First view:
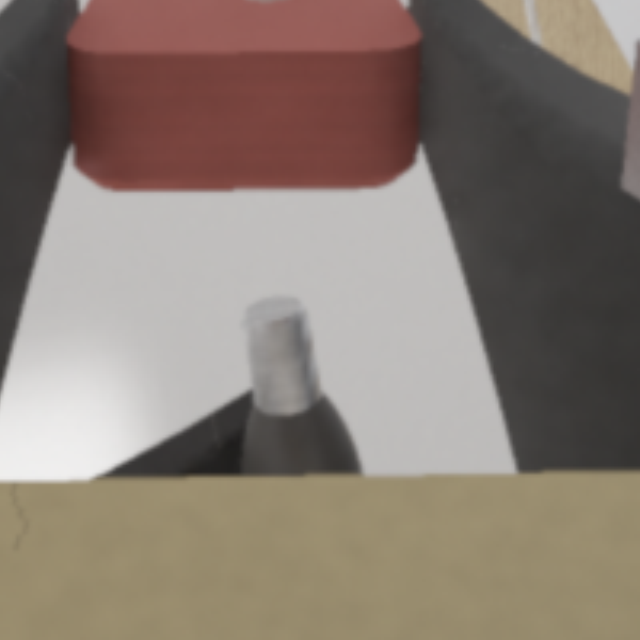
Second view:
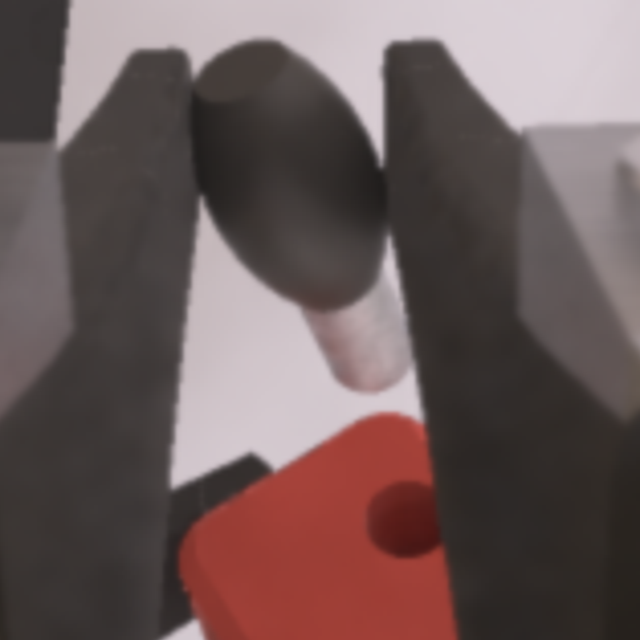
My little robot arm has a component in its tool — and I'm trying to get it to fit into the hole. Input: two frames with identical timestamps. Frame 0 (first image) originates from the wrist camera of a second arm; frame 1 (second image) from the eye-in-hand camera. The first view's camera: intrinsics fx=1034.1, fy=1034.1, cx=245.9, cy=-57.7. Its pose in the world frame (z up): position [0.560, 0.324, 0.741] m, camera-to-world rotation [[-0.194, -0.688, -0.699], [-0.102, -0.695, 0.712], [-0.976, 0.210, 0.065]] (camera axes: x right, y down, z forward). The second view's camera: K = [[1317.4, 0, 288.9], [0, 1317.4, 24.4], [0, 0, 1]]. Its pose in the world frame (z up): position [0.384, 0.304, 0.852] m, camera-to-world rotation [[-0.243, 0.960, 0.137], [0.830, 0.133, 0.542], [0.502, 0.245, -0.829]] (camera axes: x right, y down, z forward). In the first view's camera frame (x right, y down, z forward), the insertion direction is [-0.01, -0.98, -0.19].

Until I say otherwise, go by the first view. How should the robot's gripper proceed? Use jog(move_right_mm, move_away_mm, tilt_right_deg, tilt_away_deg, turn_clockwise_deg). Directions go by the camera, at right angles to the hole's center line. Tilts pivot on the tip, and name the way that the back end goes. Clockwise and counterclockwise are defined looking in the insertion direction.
jog(-0.4, 0.3, -9, 7, 0)
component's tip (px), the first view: (273, 308)
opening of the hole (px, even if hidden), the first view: (268, 118)
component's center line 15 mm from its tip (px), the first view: (292, 418)
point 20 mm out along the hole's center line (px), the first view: (269, 264)
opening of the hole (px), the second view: (407, 518)
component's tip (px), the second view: (376, 363)
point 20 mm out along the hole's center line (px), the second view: (388, 403)
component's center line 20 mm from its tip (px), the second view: (308, 216)
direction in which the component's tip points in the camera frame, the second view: [0.34, 0.80, 0.50]
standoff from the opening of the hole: 26.0 mm
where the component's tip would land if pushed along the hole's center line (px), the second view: (402, 517)
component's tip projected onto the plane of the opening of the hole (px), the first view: (271, 119)
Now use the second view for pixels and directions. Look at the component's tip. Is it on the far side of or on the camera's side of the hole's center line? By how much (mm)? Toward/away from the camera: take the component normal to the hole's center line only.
0.2 mm to the far side
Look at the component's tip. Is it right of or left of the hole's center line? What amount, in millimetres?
0.5 mm left
